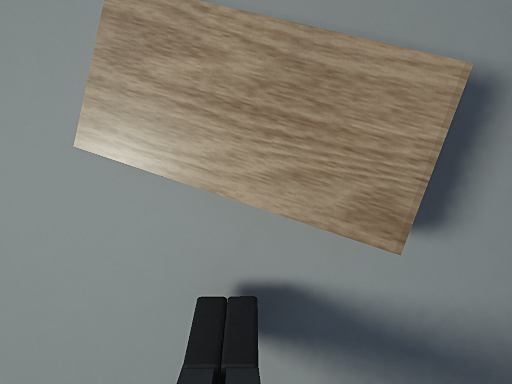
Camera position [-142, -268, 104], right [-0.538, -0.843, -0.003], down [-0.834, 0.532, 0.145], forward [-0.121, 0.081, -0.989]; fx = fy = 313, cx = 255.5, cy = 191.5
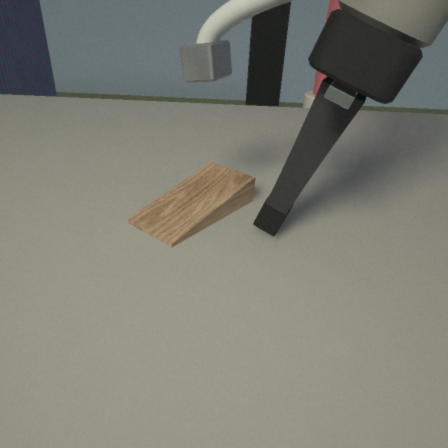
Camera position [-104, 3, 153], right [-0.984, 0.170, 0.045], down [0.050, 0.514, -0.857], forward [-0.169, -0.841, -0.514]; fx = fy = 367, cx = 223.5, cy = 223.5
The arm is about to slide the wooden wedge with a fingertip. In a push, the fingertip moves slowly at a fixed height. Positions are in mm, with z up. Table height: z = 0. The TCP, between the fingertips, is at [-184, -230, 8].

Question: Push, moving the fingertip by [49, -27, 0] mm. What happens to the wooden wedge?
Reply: It slides, and turns clockwise by about 25° (seen from above).

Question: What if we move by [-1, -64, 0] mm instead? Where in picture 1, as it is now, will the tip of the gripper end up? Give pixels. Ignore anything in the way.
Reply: [400, 216]

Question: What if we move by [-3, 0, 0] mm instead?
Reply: [233, 322]
